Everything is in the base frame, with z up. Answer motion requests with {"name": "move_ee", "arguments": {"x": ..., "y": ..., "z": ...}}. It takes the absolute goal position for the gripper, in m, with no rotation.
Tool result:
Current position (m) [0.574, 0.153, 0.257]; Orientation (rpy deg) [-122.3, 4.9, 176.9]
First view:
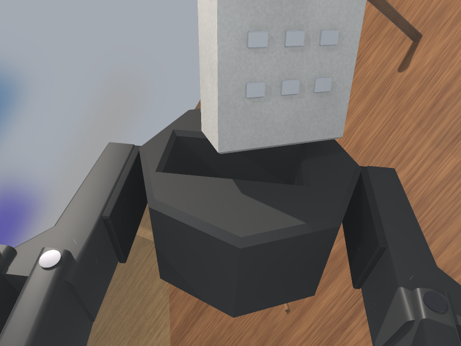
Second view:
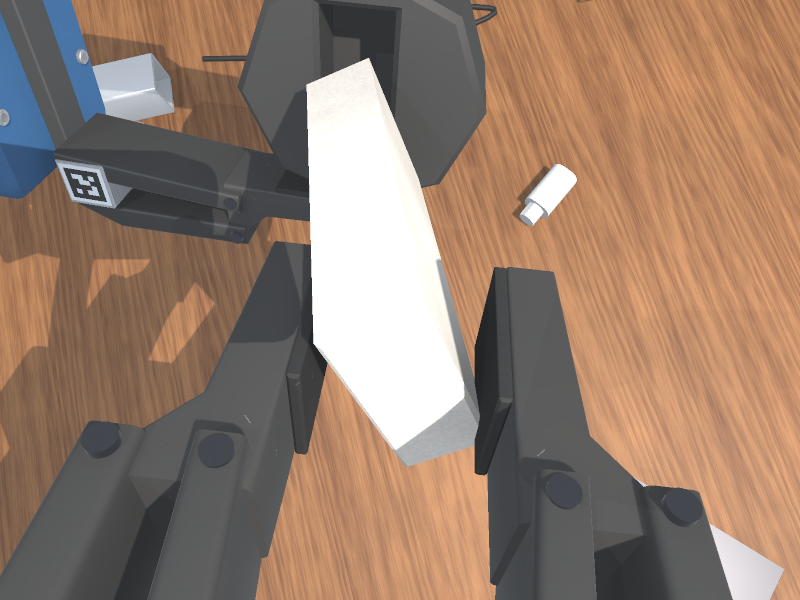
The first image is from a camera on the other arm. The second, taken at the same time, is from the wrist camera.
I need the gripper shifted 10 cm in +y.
{"name": "move_ee", "arguments": {"x": 0.574, "y": 0.253, "z": 0.257}}
